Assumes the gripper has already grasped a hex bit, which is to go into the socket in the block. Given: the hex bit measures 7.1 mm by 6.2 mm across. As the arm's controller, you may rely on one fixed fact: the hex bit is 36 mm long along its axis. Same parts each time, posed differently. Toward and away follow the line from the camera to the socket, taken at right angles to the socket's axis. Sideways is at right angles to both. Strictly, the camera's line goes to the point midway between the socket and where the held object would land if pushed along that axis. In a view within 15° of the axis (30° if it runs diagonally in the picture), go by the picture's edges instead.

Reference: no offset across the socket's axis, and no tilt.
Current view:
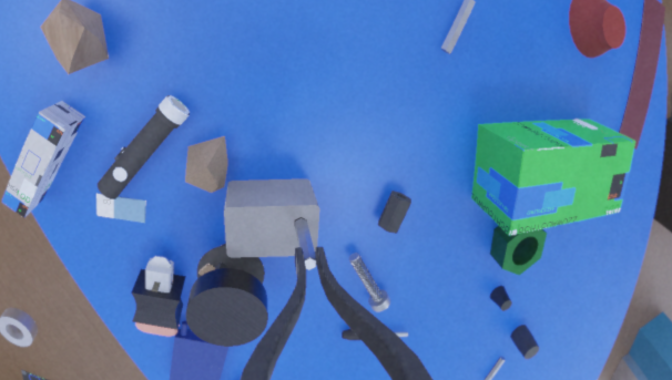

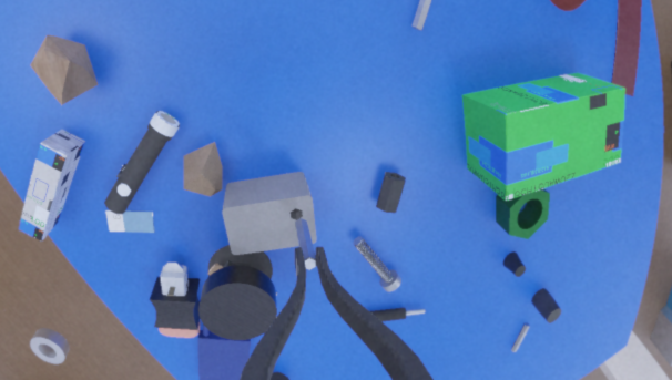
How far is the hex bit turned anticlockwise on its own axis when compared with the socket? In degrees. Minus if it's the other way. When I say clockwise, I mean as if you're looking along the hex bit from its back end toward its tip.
-3.6
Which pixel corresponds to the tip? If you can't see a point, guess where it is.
[300, 223]
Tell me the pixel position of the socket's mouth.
[296, 214]
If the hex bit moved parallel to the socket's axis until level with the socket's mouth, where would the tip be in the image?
[298, 214]

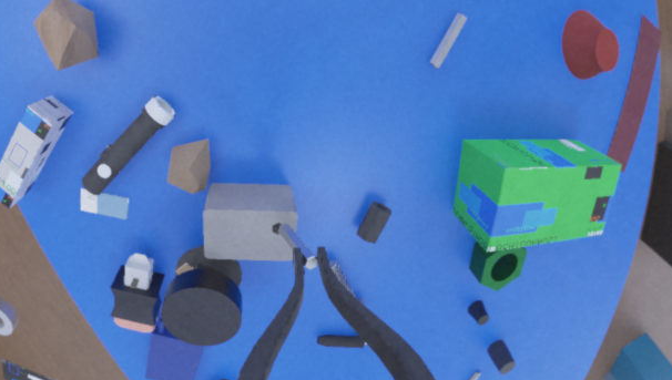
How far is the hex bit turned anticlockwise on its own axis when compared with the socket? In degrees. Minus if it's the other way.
-14.3
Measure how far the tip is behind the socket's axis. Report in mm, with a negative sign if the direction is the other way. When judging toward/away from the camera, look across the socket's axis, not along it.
-1.7
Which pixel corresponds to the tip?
[284, 228]
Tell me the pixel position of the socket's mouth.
[278, 228]
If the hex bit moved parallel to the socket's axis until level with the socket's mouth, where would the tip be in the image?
[283, 225]

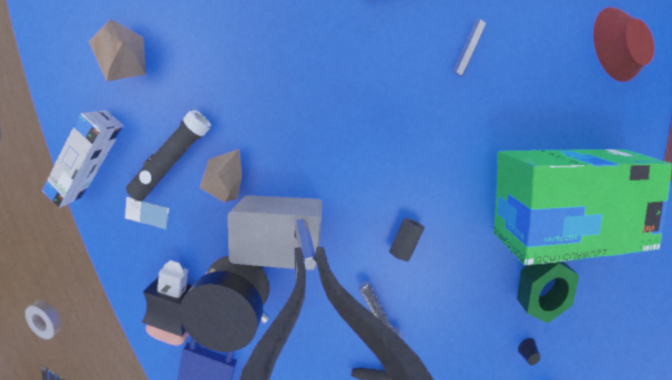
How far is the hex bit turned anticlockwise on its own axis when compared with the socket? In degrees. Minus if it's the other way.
-15.2
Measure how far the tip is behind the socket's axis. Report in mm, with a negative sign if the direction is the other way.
-6.3
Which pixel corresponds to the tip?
[300, 223]
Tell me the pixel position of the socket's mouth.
[300, 234]
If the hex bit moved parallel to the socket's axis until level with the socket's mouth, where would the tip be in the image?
[301, 222]

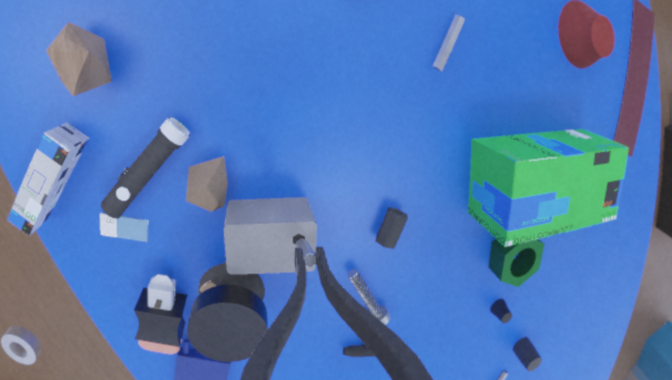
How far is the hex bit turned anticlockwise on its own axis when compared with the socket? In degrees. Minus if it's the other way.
-0.9
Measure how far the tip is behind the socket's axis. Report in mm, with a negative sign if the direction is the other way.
+1.2
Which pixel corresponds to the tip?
[301, 244]
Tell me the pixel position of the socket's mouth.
[298, 239]
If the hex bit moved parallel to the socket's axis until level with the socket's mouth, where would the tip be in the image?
[300, 241]

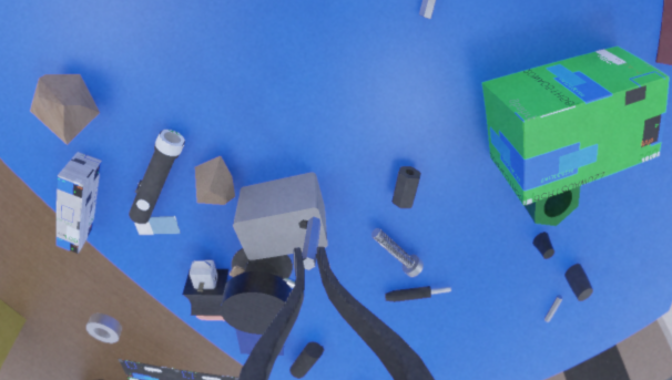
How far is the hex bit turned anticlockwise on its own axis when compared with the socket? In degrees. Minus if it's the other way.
-3.4
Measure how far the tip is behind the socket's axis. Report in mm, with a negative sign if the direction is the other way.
-9.6
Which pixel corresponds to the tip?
[314, 221]
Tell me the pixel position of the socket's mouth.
[304, 224]
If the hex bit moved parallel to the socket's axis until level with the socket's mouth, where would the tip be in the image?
[314, 210]

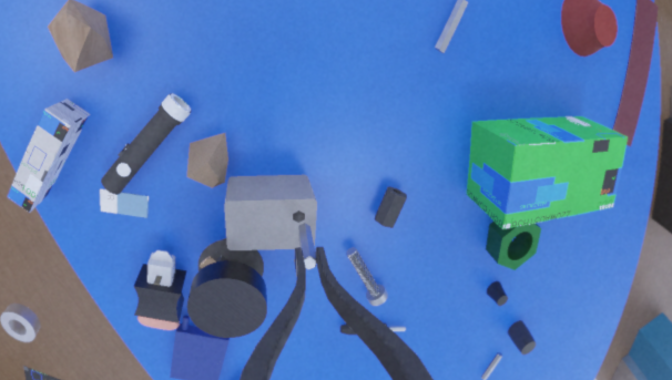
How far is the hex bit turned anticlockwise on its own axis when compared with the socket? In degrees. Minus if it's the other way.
-3.6
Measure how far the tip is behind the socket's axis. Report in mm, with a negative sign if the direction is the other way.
+3.1
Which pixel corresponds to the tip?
[304, 228]
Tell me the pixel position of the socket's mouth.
[298, 216]
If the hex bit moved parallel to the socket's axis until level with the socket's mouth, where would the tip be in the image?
[302, 221]

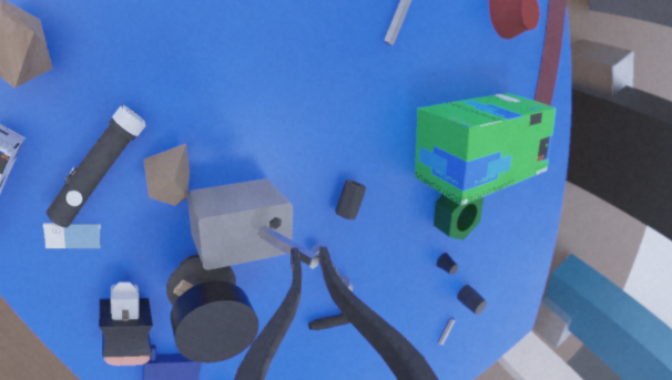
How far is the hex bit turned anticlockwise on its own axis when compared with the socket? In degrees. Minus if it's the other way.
-23.4
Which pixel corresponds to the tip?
[262, 231]
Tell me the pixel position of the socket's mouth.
[275, 223]
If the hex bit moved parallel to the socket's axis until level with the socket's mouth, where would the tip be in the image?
[259, 227]
